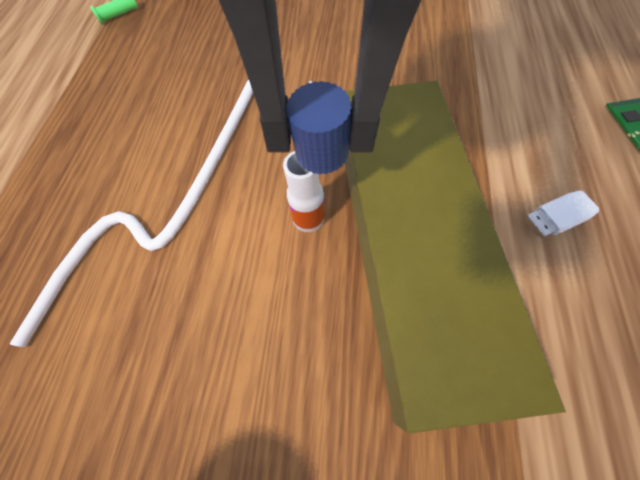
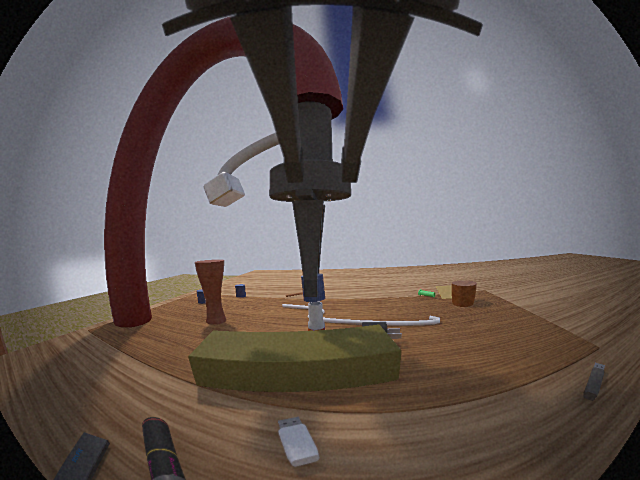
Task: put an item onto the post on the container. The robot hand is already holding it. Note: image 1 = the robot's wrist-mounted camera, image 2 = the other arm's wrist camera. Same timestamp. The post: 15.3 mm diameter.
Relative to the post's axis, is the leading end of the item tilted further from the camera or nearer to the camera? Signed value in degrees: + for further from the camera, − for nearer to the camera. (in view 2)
-2
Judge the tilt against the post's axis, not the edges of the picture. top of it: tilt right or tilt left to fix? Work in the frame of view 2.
right
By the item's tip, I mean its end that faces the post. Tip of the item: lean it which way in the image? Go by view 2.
Left
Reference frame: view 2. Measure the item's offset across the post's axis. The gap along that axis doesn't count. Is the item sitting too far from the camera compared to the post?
No
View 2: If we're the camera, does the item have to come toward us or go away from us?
away from us
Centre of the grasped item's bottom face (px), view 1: (322,151)
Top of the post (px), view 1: (300,163)
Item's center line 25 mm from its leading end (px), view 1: (318,106)
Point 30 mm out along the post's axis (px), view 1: (293,109)
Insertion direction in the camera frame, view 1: [0.03, 0.40, 0.91]
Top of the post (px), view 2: (315,303)
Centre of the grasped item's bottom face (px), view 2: (314,299)
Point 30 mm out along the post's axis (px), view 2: (313,275)
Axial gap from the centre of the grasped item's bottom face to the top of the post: 7 mm
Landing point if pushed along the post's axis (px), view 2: (314,306)
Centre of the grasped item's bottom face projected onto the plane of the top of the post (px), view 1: (322,162)
